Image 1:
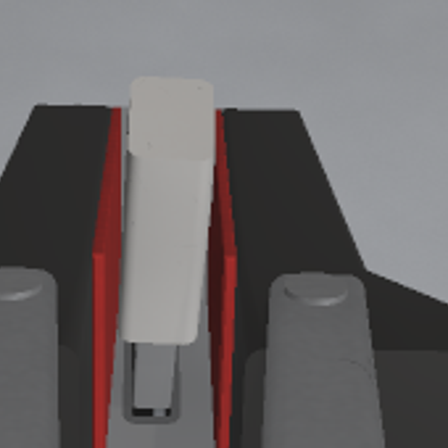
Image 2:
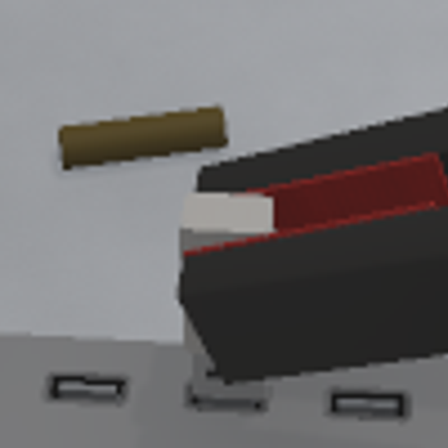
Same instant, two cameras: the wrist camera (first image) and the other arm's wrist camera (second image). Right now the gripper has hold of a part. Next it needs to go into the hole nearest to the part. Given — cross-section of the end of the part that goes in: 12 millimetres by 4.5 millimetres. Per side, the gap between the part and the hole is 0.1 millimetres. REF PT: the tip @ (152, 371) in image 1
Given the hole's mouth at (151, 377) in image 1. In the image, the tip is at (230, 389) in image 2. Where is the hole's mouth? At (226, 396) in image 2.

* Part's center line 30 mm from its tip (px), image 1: (166, 183)
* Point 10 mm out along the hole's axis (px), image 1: (152, 321)
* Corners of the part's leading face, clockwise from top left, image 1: (135, 334), (171, 336), (170, 410), (132, 408)
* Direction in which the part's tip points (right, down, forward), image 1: [-0.07, 0.74, 0.67]
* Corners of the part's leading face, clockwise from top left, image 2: (196, 376), (268, 381), (265, 401), (193, 396)
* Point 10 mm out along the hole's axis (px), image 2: (226, 356)
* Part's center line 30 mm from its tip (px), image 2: (227, 255)
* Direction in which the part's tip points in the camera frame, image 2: [0.00, 0.79, 0.61]
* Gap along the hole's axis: 2 mm
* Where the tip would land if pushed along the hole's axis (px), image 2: (230, 396)
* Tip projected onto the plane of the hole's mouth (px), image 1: (152, 381)

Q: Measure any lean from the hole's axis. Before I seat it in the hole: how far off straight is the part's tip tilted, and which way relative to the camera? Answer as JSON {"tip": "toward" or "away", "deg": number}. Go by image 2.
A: {"tip": "toward", "deg": 3}

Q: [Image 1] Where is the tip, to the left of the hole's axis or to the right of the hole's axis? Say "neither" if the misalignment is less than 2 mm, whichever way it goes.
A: neither

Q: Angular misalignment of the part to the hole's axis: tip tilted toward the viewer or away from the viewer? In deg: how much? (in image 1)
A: Toward, 1°
